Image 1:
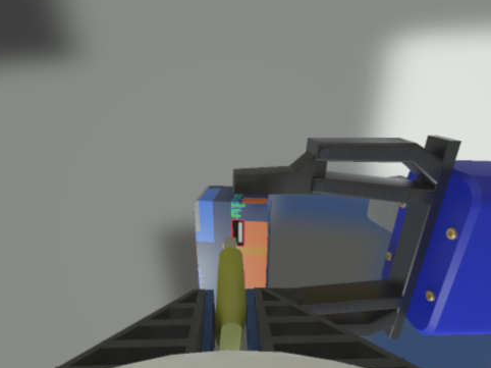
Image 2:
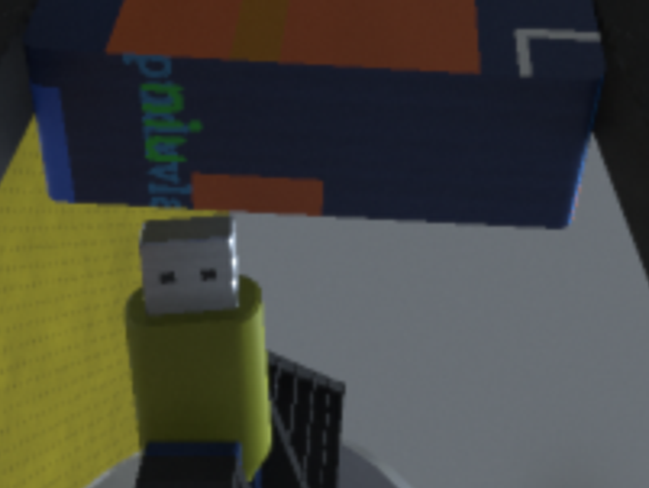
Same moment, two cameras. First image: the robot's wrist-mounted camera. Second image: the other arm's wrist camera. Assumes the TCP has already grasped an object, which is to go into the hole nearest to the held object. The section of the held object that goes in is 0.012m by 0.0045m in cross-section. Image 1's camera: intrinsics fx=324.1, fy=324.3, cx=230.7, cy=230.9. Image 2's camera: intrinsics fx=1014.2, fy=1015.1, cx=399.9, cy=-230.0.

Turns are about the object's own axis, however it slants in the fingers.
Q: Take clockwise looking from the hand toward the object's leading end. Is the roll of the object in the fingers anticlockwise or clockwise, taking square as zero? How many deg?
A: 5.9 degrees clockwise
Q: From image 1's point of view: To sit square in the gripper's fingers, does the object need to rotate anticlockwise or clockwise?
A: anticlockwise
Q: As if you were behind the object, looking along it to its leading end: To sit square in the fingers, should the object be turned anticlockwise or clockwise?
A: anticlockwise
